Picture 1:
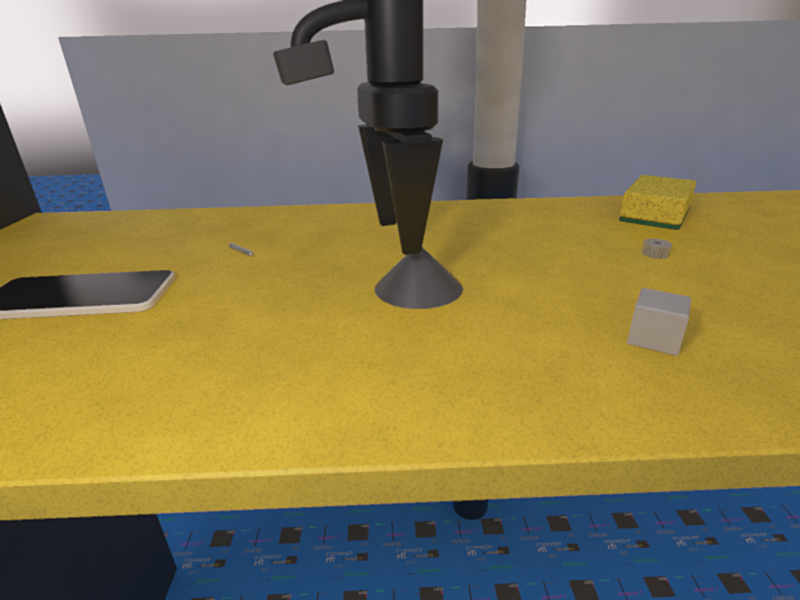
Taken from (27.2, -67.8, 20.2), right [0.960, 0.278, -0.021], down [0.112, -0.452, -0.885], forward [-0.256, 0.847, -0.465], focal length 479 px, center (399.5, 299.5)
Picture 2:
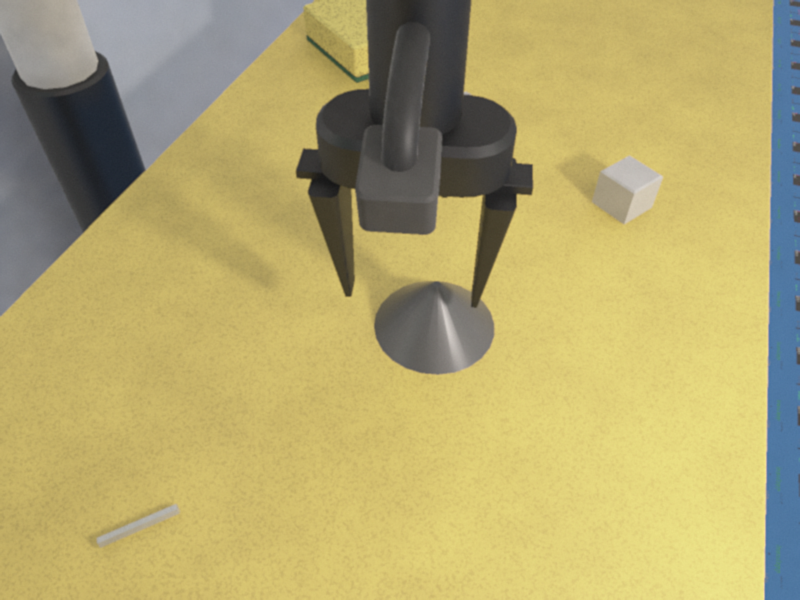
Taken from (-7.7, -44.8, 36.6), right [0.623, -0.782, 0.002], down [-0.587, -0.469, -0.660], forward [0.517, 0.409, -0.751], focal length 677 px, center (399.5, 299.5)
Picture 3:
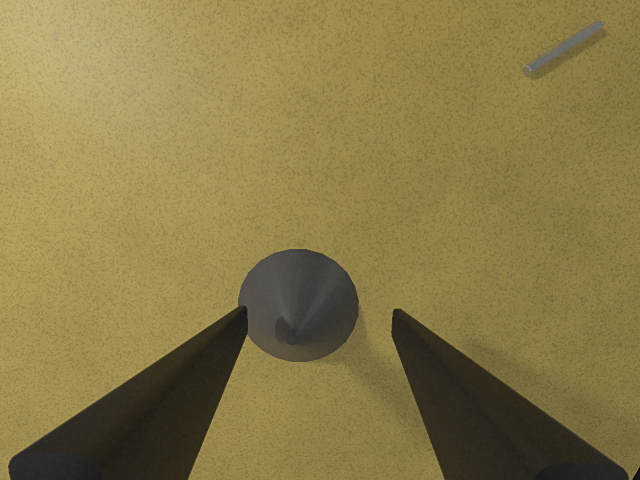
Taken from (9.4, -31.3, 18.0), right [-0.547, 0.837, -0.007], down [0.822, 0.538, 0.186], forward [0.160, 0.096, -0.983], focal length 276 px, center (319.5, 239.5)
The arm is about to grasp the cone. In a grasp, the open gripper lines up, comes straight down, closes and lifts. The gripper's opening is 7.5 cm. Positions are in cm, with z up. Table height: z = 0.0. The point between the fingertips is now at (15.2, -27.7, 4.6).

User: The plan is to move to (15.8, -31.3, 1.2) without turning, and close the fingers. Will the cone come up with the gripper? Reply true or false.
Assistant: false

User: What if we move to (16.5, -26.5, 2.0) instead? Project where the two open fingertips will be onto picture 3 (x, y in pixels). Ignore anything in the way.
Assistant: (264, 325) and (384, 328)

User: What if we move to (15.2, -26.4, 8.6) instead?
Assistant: (248, 383) and (443, 387)
